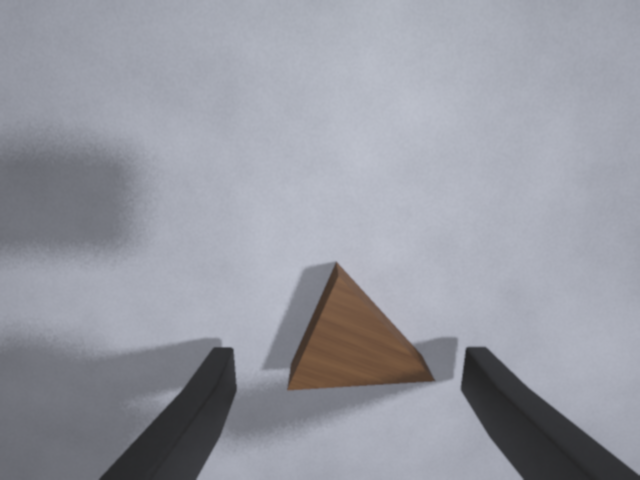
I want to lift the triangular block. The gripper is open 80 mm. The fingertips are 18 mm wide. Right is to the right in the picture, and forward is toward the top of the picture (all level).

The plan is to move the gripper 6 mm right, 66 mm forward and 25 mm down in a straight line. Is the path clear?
No
